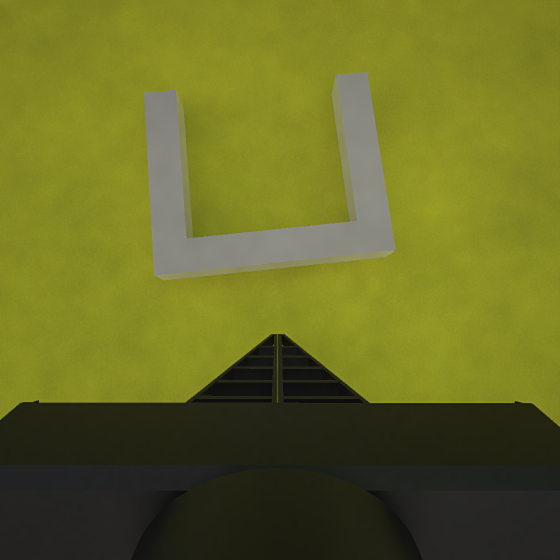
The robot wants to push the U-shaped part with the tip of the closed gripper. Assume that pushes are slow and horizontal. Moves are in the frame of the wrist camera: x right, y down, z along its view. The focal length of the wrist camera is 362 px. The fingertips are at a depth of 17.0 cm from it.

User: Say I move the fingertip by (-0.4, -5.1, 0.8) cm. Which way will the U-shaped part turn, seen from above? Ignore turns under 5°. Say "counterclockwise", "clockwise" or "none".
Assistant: none

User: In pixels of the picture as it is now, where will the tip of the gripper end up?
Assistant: (269, 231)

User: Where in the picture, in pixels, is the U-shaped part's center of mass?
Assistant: (268, 197)

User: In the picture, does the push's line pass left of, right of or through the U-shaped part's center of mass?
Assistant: Through it

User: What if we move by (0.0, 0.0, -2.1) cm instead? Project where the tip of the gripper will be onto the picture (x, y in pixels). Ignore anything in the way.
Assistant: (277, 346)

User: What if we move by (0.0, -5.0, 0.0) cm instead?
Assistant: (277, 231)

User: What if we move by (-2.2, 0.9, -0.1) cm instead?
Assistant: (230, 359)

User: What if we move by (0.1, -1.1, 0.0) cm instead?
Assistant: (279, 315)
